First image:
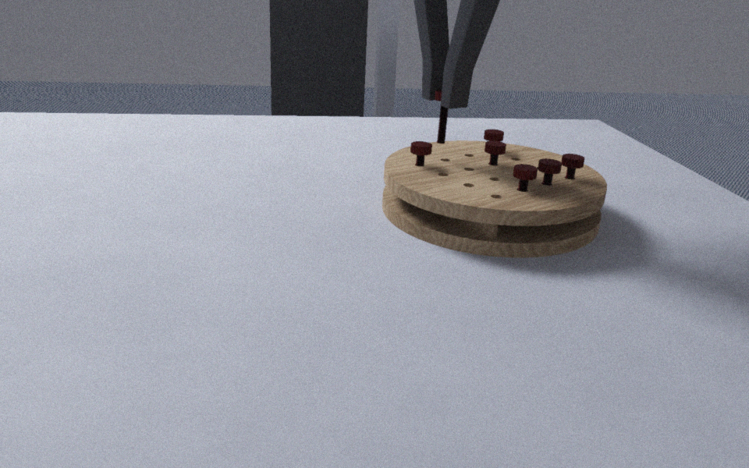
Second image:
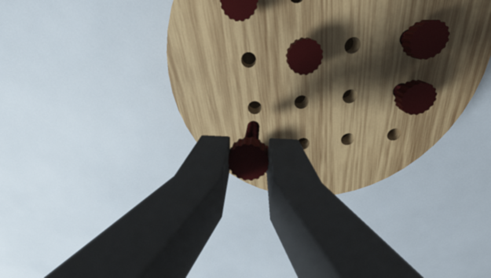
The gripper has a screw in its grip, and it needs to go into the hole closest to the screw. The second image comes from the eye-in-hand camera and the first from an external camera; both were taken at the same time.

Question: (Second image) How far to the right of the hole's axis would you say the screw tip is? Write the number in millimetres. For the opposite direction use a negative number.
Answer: -0.3
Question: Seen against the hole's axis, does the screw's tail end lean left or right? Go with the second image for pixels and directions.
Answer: left
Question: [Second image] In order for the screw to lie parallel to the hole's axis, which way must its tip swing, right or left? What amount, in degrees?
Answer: left, 2°
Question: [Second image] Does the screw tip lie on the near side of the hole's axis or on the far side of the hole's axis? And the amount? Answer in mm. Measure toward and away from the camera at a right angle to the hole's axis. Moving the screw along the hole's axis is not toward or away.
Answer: far side, 4.1 mm
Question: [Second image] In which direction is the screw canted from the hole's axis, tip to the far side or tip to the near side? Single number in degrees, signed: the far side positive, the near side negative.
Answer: 3
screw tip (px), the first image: [440, 142]
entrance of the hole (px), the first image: [445, 160]
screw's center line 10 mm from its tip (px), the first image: [442, 125]
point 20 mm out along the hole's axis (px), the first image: [448, 126]
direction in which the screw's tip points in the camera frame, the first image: [-0.07, 0.94, 0.35]
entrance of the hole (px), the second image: [254, 107]
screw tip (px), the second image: [253, 126]
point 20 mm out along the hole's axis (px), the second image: [254, 126]
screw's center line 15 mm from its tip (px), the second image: [251, 142]
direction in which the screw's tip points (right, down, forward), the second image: [0.08, -0.40, 0.91]
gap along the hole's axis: 10.6 mm
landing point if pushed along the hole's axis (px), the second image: [253, 116]
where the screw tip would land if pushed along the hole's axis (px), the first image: [439, 160]
